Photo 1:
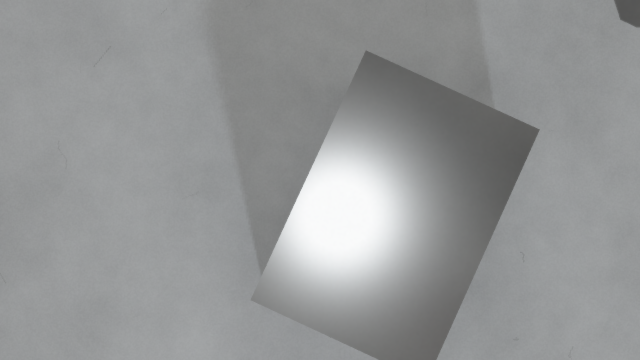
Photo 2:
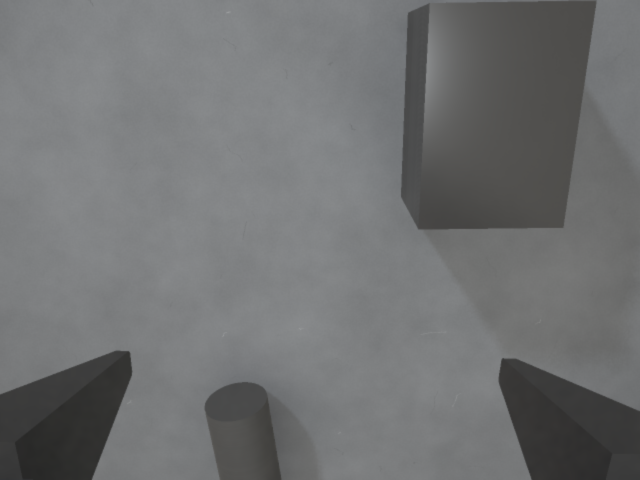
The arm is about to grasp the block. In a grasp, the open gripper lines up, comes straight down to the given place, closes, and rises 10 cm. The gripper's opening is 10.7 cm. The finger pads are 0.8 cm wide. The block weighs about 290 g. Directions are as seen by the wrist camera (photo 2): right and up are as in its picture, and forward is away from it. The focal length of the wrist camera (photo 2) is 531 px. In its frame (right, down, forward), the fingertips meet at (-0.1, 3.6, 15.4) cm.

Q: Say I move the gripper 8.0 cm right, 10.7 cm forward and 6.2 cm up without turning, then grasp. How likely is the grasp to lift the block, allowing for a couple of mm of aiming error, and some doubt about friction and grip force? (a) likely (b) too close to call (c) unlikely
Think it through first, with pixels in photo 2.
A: Open fingertips: (370, 185) and (587, 189)
Their height above the table: 2.2 cm
Way in: clear.
The fingers overlap it by 3.4 cm from their tips.
Width at the pads: 6.4 cm
Once gripped, the pads press on it head-on.
Weight: about 290 g
Center of mass: (482, 115), 3.5 cm horizontally from the middle of where it's gripped
The pads can hold that.
Answer: a
